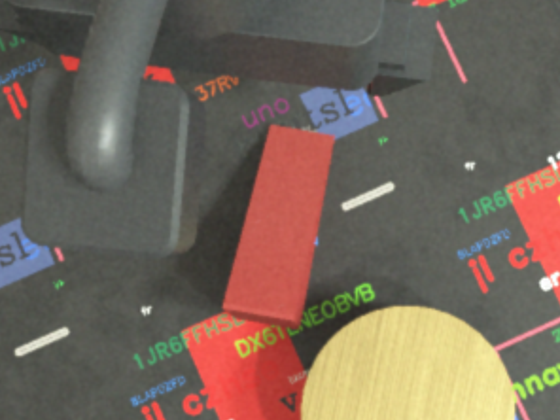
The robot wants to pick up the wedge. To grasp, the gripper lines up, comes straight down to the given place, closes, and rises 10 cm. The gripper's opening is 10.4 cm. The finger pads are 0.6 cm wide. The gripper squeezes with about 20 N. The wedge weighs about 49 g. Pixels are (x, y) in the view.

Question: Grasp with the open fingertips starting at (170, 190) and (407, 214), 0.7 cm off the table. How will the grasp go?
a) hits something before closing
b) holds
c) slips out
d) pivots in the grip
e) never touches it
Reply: b
